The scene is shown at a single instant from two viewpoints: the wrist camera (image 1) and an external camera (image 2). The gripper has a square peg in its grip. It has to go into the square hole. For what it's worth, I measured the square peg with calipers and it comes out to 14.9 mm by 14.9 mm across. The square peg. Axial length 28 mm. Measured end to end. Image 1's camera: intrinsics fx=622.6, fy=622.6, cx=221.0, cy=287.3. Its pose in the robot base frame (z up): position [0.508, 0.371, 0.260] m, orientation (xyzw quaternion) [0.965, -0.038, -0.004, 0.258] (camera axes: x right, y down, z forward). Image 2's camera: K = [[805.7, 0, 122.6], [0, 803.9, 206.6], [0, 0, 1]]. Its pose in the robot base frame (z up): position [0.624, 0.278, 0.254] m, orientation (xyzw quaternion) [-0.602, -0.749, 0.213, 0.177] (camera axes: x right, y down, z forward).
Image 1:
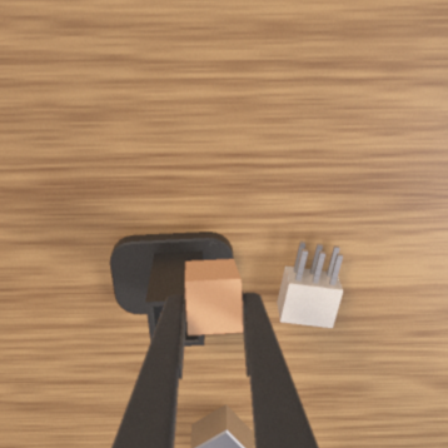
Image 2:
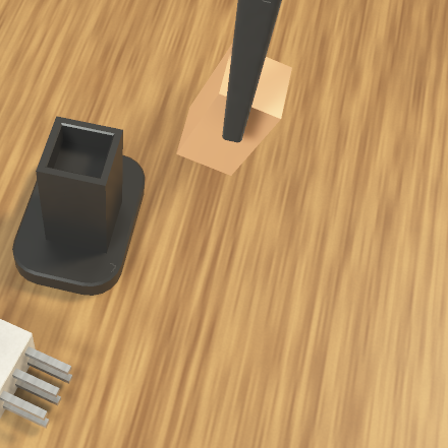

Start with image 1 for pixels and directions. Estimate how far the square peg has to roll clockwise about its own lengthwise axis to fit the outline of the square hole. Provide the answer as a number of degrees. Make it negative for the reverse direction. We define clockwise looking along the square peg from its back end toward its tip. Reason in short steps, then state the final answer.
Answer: Across its tip, its midline runs from [187, 284] to [234, 282]
Matched to the square hole, that would run from [187, 285] to [234, 282]
So it's rolled about 1° clockwise
Answer: -1
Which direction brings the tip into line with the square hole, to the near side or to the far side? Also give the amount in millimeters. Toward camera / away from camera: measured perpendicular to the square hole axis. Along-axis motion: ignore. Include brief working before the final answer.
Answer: Image 1: tip at [210, 283], square hole at [175, 324]
Image 2: tip at [210, 141], square hole at [80, 150]
Let g be the gap along the axis, d the offset away from image 1's camera, and s the offset to the right in image 1
s ≈ 11.5 mm
In image 1 it looks -13.6 mm out along the axis: 0.55 g + 0.83 d - 0.03 s = -13.6
In image 2 it looks 32.9 mm across the axis (right is positive): -0.9 d - 0.43 s = 32.9
Solving: g = 39.4 mm, d = -42.0 mm
Answer: far side, 42.0 mm
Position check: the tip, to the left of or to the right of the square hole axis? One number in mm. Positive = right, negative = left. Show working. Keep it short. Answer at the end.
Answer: Tip at [210, 283], square hole at [175, 324]
Gap along the axis ≈ 39.3 mm
Pushed straight in, it lands at [211, 231]
Its miss has a component of 30.1 px right
Scale that way ≈ 2.61 px/mm
Offset = 30.1 / 2.61 = 11.5 mm
Answer: 11.5
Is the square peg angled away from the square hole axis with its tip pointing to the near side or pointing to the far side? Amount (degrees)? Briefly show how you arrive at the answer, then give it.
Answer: Tip at [210, 283]
20 mm back along its center line: [213, 299]
If it were straight, that would be at [210, 318]
The difference has a component of 17.2 px to the near side
At about 3.0 px/mm, that's 17.2 / 3.0 = 5.7 mm
Its back end leans asin(5.7 / 20) = 17° that way, so its tip points to the far side
Answer: far side, 17°
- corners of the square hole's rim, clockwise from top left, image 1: [152, 307], [195, 305], [197, 340], [156, 342]
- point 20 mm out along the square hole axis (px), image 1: [172, 353]
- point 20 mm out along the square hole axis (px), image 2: [77, 109]
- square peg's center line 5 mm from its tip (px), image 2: [217, 131]
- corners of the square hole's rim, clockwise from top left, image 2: [62, 124], [112, 134], [99, 176], [46, 165]
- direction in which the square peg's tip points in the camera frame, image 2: [-0.27, 0.41, 0.87]
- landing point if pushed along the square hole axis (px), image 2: [196, 221]
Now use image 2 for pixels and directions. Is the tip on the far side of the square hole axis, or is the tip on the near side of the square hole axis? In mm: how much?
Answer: near side, 24.1 mm
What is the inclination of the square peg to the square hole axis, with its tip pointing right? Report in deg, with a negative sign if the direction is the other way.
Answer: -15
